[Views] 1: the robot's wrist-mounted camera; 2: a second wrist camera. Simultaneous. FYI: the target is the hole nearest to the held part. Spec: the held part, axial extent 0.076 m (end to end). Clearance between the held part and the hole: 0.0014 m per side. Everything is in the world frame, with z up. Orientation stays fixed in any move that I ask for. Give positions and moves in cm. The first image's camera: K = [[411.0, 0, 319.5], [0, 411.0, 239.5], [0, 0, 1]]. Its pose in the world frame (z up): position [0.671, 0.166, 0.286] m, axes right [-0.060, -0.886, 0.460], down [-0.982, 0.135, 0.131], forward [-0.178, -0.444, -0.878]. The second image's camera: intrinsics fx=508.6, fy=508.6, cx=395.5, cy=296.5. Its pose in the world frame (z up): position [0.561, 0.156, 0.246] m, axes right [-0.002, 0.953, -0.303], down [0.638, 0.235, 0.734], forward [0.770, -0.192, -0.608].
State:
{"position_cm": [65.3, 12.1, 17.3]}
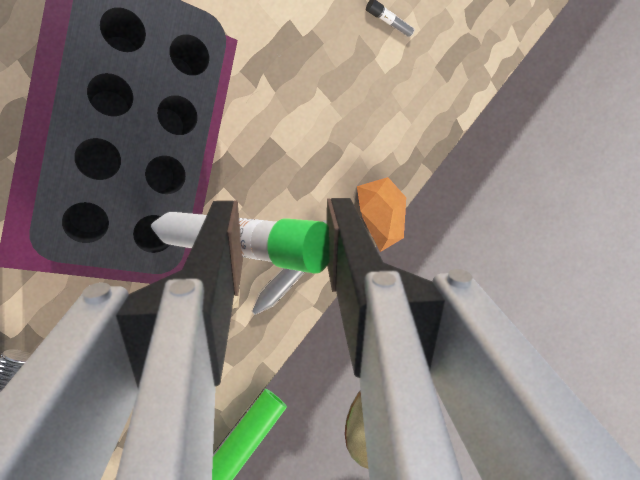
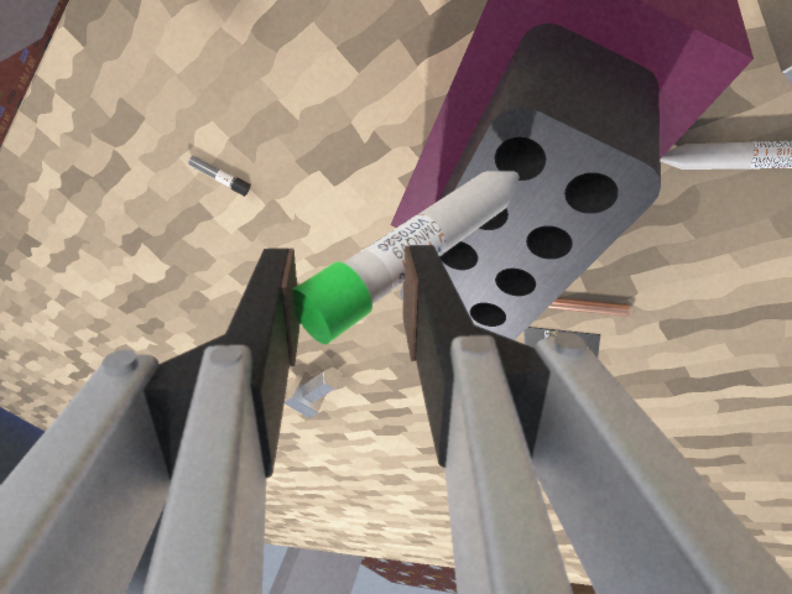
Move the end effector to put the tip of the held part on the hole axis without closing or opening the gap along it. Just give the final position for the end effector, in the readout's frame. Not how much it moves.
[65.0, 12.1, 17.3]
